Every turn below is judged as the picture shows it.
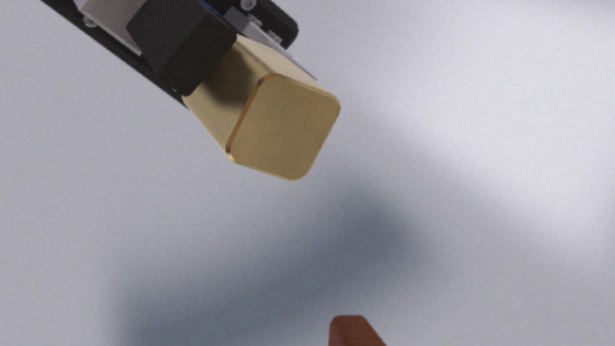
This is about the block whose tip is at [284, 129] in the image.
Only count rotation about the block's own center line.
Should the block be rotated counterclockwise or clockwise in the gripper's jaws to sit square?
clockwise

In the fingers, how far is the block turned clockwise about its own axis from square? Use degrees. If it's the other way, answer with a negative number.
-16
